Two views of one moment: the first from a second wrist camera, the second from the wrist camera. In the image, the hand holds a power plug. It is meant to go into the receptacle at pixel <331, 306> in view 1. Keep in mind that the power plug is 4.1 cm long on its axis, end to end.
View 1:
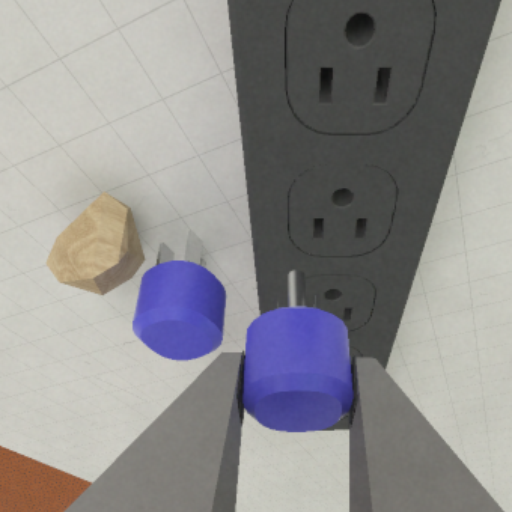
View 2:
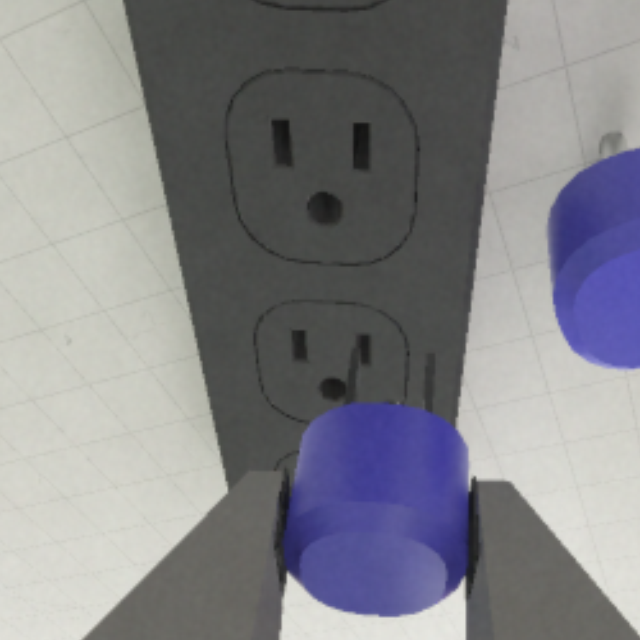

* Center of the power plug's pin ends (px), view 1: [296, 288]
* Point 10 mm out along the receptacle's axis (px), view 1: [333, 328]
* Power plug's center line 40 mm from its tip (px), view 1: [298, 410]
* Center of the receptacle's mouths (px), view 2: [322, 176]
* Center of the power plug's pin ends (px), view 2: [392, 384]
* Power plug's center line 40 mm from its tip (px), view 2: [373, 573]
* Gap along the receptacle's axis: 1.7 cm
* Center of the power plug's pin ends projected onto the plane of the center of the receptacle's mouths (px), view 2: [398, 323]
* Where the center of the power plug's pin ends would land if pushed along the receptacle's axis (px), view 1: [295, 247]
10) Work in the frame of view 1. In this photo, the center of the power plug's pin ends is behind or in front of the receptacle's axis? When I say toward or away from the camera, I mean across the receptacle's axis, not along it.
In front
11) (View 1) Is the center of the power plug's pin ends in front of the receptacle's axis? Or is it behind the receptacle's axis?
In front
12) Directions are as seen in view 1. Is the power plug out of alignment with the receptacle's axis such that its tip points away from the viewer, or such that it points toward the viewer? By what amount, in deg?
Away, 1 degree
